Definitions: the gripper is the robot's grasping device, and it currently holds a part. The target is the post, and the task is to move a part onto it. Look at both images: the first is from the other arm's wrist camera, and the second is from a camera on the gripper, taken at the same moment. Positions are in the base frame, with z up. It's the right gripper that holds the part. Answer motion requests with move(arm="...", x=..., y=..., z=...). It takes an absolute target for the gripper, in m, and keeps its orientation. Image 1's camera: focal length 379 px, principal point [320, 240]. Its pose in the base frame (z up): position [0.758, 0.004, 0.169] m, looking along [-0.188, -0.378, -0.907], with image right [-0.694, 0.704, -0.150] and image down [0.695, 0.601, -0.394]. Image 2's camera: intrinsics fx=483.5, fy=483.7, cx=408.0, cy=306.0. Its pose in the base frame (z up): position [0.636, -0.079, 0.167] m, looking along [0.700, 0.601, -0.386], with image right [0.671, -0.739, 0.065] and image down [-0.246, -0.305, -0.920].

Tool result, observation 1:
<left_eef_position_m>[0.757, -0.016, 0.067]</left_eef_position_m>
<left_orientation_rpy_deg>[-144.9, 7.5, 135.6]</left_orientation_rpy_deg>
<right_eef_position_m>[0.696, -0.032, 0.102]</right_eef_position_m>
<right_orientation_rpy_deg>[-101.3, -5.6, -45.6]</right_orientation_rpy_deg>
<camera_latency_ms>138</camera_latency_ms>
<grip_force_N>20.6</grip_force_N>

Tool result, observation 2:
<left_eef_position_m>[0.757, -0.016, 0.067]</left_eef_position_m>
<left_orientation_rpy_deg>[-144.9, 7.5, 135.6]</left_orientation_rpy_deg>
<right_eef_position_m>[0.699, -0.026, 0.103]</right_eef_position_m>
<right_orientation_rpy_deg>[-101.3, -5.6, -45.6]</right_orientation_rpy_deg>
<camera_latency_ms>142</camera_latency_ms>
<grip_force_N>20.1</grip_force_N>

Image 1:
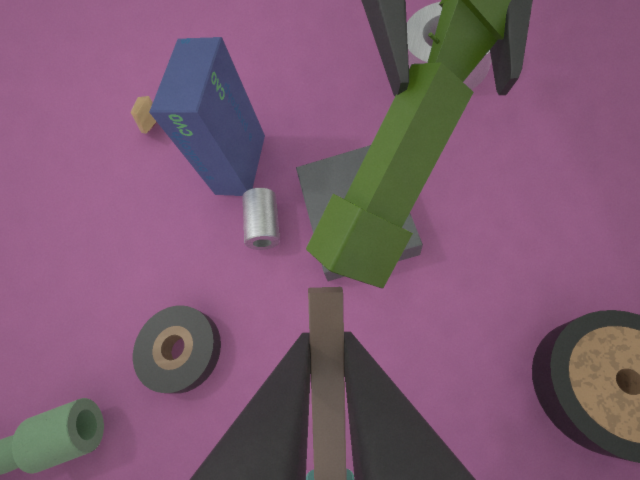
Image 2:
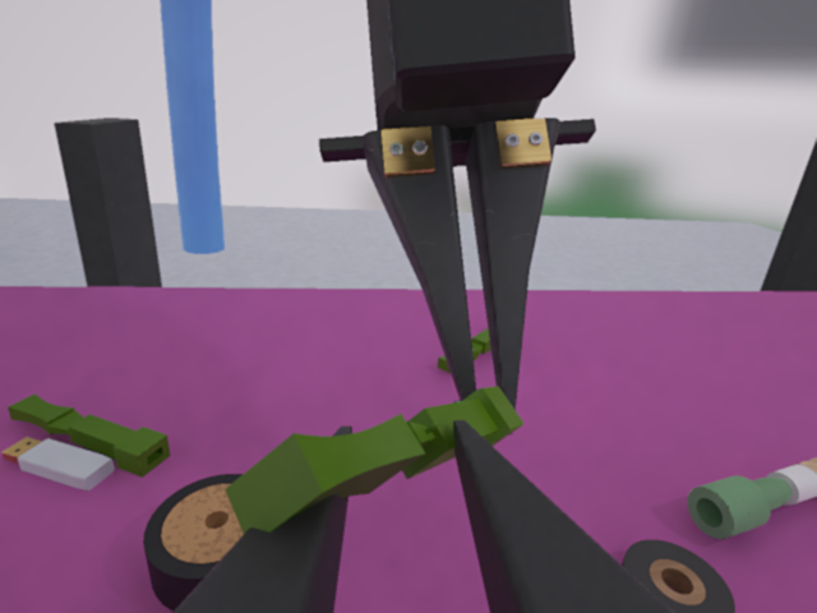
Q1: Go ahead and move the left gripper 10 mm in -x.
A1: move(arm="left", x=0.747, y=-0.016, z=0.067)
